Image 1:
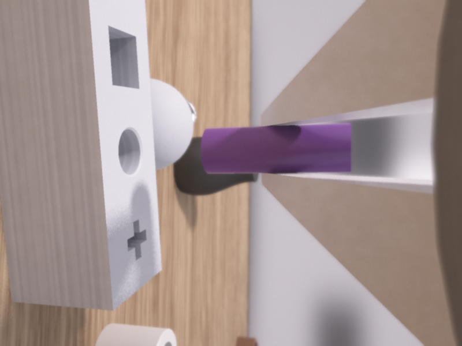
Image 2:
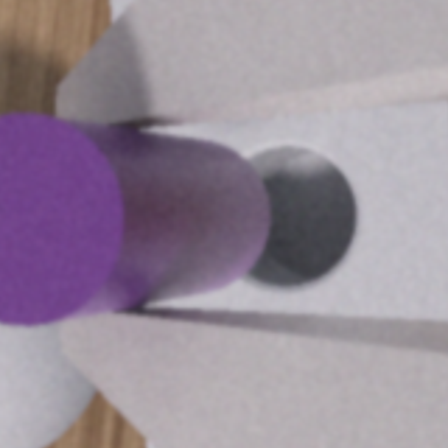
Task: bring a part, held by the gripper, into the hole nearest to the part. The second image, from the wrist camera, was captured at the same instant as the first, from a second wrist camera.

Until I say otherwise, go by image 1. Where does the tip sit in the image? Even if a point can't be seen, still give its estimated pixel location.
(208, 151)
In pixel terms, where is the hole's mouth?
(131, 152)
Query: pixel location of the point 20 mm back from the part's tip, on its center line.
(274, 149)
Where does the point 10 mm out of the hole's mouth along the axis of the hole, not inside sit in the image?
(161, 151)
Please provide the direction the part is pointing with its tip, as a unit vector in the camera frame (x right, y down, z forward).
[-0.97, 0.01, 0.26]
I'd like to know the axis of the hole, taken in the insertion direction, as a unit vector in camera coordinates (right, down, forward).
[-0.97, 0.01, 0.26]
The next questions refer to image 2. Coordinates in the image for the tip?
(192, 216)
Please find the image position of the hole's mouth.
(284, 216)
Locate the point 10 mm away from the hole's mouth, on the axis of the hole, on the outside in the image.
(261, 217)
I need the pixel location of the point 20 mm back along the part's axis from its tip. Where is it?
(123, 218)
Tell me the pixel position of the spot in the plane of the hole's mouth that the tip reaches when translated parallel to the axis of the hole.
(255, 215)
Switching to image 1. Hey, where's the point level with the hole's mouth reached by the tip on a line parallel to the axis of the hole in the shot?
(135, 152)
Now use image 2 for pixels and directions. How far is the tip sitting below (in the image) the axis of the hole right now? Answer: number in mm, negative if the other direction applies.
-0.1
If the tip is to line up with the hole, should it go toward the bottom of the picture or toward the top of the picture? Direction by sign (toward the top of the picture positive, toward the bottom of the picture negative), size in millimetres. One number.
-0.1
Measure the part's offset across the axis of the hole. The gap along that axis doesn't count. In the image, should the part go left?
No
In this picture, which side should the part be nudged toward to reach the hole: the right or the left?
It should be nudged toward the right.
